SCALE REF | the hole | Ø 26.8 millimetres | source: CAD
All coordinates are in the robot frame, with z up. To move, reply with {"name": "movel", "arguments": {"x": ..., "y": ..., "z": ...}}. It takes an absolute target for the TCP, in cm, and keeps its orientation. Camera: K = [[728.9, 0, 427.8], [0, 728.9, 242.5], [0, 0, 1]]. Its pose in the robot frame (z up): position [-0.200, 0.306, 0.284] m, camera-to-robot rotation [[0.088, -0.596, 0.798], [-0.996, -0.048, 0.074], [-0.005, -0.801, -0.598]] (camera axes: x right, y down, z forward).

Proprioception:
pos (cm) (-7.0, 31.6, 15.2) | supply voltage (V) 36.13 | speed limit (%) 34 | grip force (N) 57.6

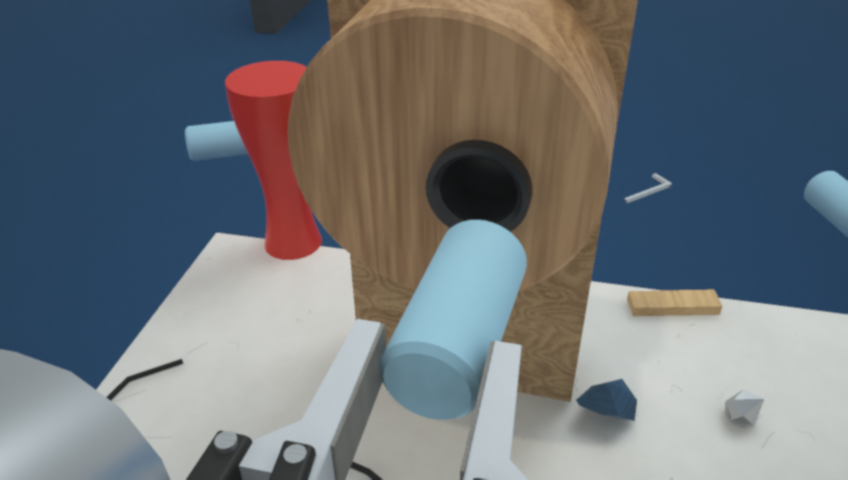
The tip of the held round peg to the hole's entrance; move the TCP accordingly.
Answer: {"name": "movel", "arguments": {"x": -4.0, "y": 32.0, "z": 15.3}}
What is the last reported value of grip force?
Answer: 57.6 N
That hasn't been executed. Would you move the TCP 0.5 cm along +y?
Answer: {"name": "movel", "arguments": {"x": -7.0, "y": 32.1, "z": 15.2}}
